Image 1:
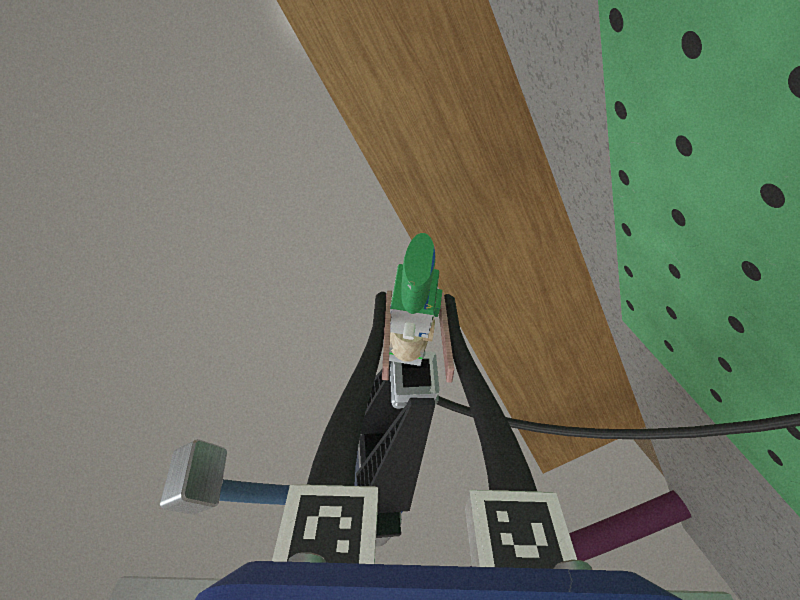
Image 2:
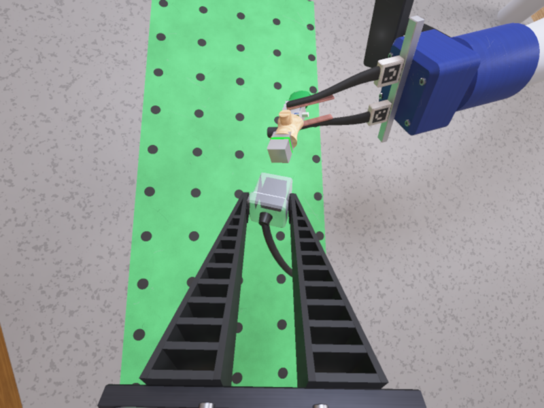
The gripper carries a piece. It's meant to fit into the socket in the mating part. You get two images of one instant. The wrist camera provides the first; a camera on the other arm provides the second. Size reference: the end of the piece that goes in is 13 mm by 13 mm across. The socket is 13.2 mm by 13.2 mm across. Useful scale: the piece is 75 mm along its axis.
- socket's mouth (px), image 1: (416, 372)
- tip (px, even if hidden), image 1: (406, 349)
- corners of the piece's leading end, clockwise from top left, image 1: (394, 333), (423, 337), (419, 365), (390, 360)
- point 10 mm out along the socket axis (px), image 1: (417, 366)
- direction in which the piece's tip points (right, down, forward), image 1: [-0.03, 0.43, 0.90]
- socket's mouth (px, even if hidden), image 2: (276, 185)
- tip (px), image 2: (277, 156)
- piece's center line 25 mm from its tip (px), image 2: (286, 132)
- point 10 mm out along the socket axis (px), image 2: (280, 174)
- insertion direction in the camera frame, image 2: [-0.27, 0.79, -0.55]
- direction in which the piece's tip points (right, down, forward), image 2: [-0.27, 0.79, -0.55]
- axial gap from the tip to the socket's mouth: 20.9 mm
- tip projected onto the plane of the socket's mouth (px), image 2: (269, 179)
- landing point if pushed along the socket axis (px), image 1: (404, 363)
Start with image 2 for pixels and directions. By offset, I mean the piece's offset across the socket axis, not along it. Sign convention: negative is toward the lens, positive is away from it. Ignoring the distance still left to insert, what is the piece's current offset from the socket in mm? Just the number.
-3.7
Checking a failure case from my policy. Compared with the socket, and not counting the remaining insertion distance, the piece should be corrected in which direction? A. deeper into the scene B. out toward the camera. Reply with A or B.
A
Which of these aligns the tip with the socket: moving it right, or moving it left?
right
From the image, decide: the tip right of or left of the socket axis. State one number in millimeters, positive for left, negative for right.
5.8
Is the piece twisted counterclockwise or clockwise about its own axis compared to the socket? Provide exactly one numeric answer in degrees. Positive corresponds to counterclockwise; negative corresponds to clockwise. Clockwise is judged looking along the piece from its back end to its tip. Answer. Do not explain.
-12
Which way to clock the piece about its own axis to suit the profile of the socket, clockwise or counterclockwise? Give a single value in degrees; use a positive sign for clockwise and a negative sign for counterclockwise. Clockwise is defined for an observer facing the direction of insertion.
-12
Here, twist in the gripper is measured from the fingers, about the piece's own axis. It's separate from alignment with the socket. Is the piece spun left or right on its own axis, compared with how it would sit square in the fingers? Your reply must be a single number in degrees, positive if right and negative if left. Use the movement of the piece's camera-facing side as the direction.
-7
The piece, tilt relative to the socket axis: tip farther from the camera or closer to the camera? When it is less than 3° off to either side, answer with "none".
none
